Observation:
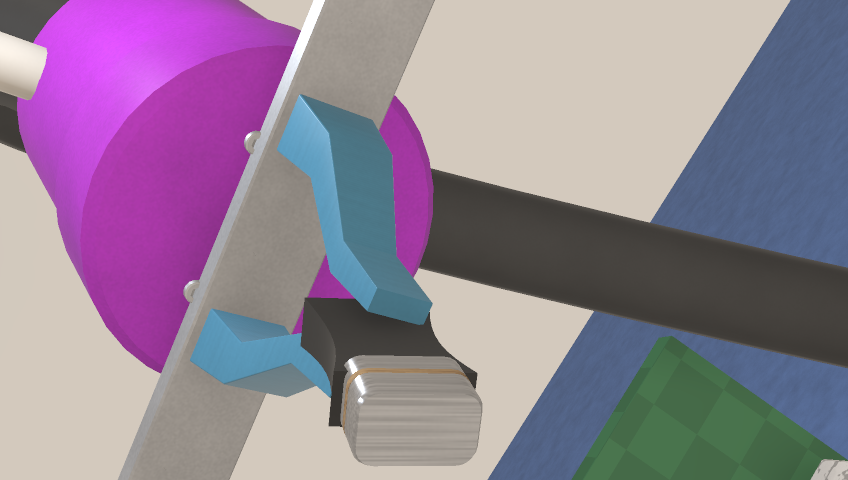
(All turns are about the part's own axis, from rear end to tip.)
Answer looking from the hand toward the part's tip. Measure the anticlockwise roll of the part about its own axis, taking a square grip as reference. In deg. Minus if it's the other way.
-17.8
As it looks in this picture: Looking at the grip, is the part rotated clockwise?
no
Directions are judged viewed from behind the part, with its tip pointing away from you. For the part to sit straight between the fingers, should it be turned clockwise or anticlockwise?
anticlockwise
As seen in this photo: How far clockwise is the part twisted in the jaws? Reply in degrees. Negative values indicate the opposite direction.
-17.8
